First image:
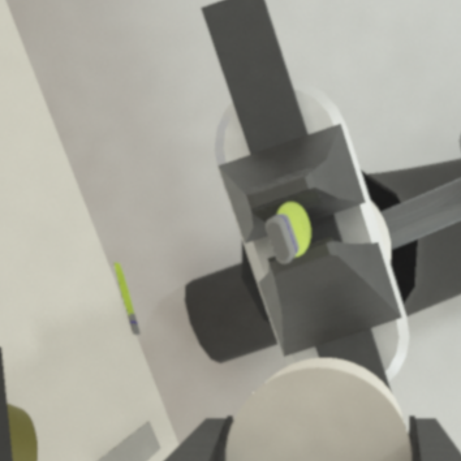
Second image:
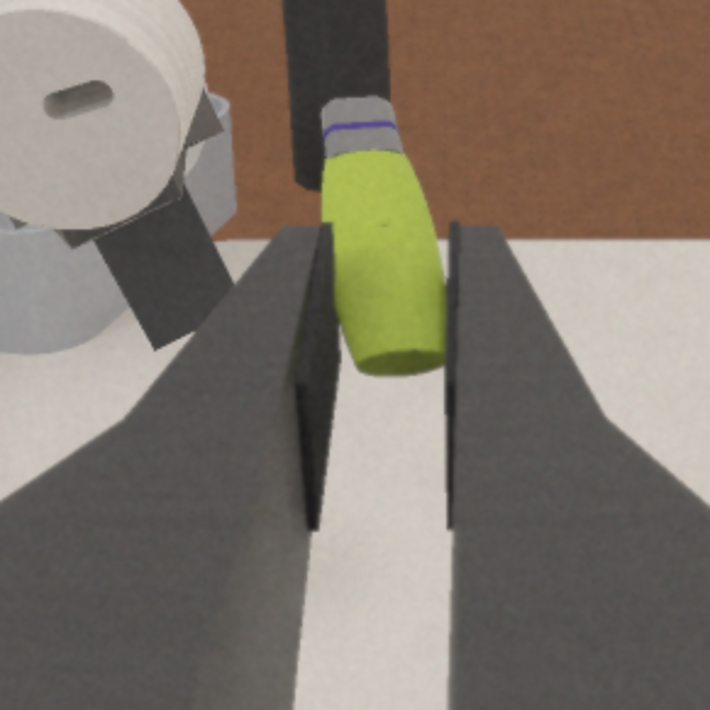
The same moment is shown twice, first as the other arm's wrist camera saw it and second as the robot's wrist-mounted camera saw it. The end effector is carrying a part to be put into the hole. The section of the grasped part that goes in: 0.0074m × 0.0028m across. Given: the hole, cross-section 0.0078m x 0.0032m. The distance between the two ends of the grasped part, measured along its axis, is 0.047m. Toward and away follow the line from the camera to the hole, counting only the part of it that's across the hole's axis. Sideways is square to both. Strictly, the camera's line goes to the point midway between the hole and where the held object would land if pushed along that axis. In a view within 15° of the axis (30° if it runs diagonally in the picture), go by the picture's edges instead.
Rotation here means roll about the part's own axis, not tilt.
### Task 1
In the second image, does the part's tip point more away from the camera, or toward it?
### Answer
away

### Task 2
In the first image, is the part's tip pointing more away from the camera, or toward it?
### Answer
toward

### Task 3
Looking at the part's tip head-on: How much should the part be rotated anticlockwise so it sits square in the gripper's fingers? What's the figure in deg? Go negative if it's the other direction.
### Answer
0
